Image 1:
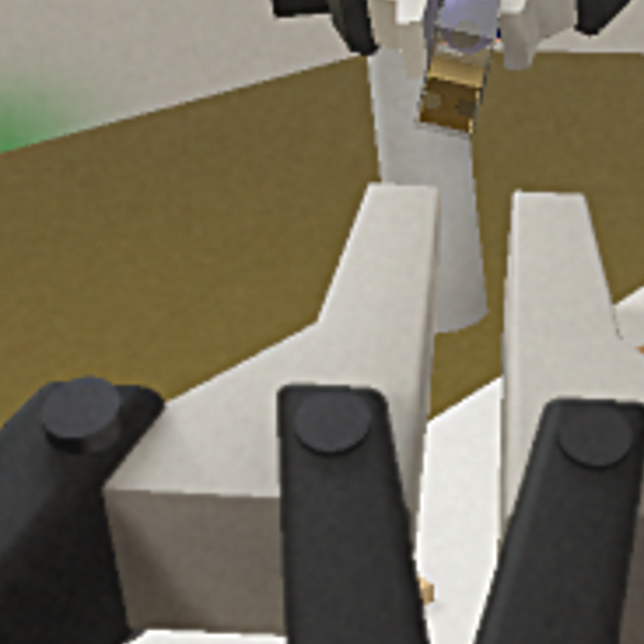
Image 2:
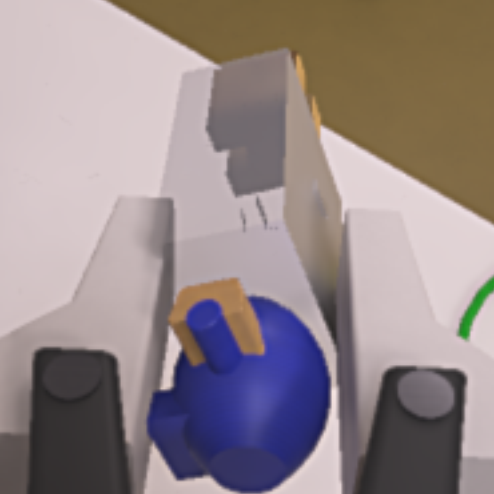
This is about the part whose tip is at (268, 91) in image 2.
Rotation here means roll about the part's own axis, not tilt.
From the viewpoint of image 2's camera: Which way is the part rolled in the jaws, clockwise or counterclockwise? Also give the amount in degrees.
counterclockwise, 19.8°
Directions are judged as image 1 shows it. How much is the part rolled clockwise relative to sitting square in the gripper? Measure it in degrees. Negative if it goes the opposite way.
19.8
